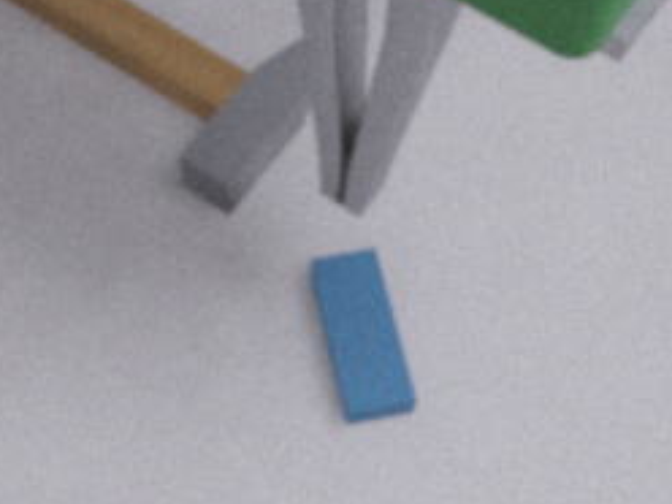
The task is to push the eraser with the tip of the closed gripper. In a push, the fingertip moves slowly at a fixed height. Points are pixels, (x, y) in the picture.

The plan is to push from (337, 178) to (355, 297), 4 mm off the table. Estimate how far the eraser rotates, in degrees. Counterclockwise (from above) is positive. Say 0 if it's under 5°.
0
